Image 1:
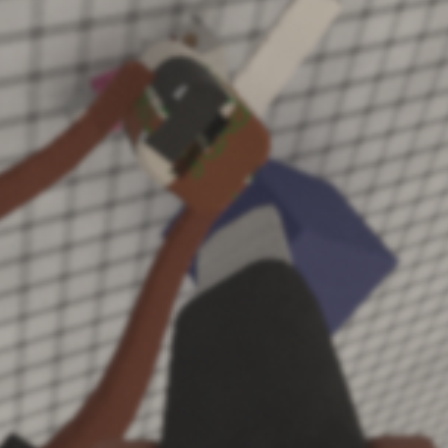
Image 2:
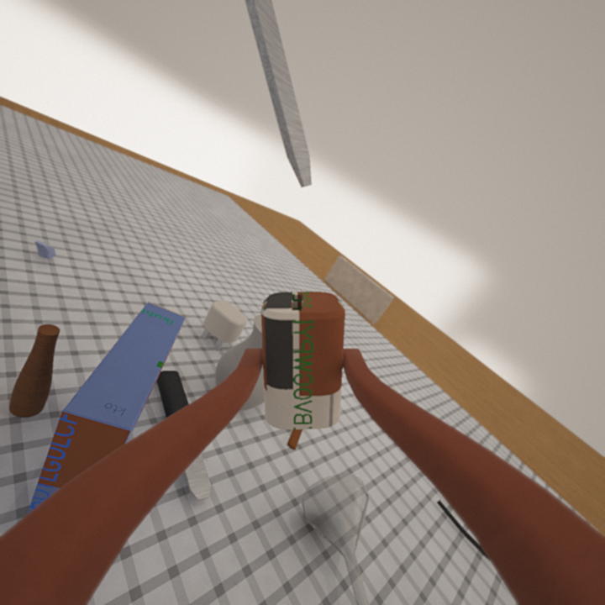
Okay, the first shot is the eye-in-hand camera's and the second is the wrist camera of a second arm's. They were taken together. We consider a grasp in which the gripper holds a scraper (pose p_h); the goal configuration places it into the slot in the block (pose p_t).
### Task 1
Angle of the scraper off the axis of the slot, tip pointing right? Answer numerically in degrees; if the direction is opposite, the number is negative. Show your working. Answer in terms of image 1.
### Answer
Tip at (237, 222)
50 mm back along its center line: (245, 293)
If it were straight, that would be at (312, 346)
The difference has a component of 65.3 px left
At about 6.55 px/mm, that's 65.3 / 6.55 = 10.0 mm
Its back end leans asin(10.0 / 50) = 12° that way, so its tip points right
So: 12
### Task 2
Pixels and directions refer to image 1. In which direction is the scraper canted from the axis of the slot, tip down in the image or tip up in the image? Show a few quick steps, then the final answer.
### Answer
Tip at (237, 222)
50 mm back along its center line: (245, 293)
If it were straight, that would be at (312, 346)
The difference has a component of 54.4 px up in the image
At about 5.99 px/mm, that's 54.4 / 5.99 = 9.1 mm
Its back end leans asin(9.1 / 50) = 10° that way, so its tip points down in the image
So: down
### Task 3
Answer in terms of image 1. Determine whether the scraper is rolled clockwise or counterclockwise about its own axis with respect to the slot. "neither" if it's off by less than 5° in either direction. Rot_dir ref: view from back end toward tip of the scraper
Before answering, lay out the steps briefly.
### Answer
Across its tip, its midline runs from (218, 234) to (256, 211)
Matched to the slot, that would run from (223, 239) to (251, 206)
So it's rolled about 18° clockwise
So: clockwise
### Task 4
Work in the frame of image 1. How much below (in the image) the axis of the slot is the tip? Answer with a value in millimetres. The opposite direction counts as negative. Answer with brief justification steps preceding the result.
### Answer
Tip at (237, 222), slot at (200, 146)
Gap along the axis ≈ 35.0 mm
Pushed straight in, it lands at (200, 163)
Its miss has a component of 16.8 px down in the image
Scale that way ≈ 4.39 px/mm
Offset = 16.8 / 4.39 = 3.8 mm
So: 3.8
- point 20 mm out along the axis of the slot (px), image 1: (219, 177)
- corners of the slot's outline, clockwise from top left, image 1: (219, 112), (230, 120), (180, 179), (169, 171)
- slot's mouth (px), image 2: (297, 301)
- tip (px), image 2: (306, 186)
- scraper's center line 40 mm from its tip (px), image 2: (263, 18)
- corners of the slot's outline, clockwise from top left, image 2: (292, 293), (301, 293), (303, 310), (292, 310)
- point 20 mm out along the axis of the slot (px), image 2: (297, 239)
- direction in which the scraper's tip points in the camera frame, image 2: [0.27, 0.91, 0.31]
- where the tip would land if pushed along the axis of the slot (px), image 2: (305, 304)
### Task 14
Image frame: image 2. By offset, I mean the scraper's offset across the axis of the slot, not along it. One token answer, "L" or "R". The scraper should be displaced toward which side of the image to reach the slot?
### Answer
L
